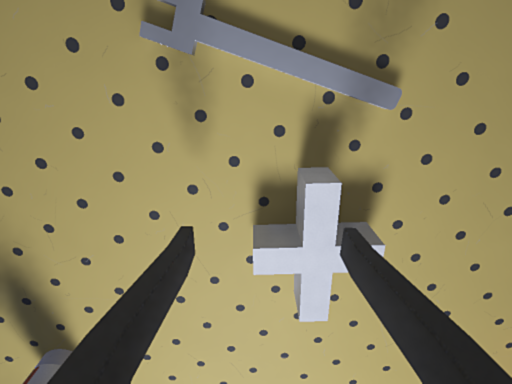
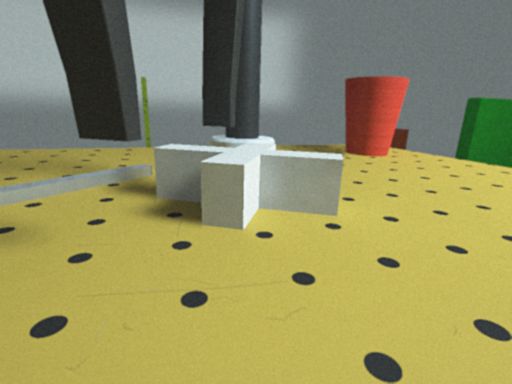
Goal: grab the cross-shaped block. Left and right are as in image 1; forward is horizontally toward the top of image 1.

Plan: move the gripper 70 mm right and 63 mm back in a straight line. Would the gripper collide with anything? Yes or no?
No
